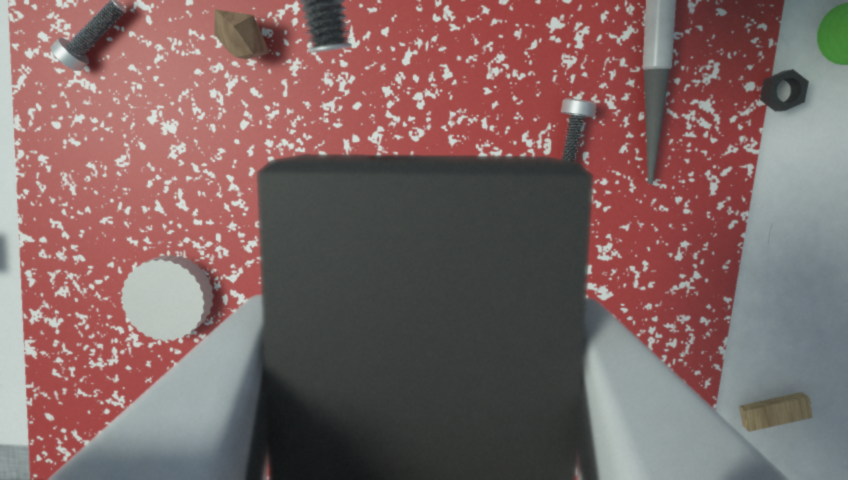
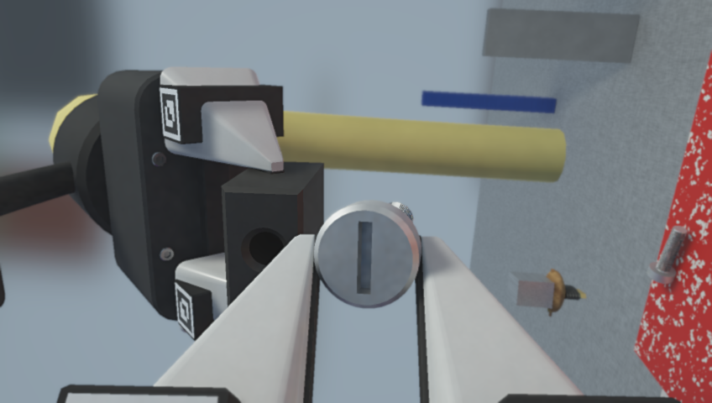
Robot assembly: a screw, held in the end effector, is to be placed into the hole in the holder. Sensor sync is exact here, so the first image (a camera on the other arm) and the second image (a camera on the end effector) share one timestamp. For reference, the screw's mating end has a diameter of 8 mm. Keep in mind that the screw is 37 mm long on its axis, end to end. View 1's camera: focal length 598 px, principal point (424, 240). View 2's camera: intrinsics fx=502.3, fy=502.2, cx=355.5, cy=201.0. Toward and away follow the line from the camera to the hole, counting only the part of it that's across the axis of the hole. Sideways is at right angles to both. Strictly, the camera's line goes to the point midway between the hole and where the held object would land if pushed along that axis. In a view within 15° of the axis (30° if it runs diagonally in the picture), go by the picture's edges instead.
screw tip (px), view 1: (330, 49)
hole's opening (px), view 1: (411, 157)
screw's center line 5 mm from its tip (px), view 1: (325, 19)
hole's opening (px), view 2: (264, 250)
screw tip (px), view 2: (395, 219)
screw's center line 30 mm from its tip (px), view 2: (372, 248)
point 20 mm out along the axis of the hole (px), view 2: (241, 282)
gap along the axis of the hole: 17.3 mm
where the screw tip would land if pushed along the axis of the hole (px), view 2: (395, 199)
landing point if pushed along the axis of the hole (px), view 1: (332, 149)
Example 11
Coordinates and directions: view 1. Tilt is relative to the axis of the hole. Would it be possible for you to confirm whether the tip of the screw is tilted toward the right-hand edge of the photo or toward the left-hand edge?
It is tilted toward the right-hand edge.
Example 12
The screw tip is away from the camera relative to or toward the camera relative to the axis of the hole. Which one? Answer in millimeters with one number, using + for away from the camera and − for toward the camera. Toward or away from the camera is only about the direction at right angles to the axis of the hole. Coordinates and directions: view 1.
34.4
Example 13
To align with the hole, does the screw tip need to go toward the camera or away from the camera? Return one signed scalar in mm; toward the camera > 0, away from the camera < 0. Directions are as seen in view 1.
34.4
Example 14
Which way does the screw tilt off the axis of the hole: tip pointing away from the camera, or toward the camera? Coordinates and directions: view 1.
away
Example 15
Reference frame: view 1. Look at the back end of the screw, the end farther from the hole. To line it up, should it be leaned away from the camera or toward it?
Away
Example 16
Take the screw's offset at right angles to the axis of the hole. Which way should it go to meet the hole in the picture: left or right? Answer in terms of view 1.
Right
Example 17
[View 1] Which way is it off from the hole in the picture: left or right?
Left
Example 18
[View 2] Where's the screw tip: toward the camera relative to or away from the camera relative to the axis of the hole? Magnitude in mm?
toward, 26.5 mm
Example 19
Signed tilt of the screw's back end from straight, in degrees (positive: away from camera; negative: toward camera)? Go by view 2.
-5°
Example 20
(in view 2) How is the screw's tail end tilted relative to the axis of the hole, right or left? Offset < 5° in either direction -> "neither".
left
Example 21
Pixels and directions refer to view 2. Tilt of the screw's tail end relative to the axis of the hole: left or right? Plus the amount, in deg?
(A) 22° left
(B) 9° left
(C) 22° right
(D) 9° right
B
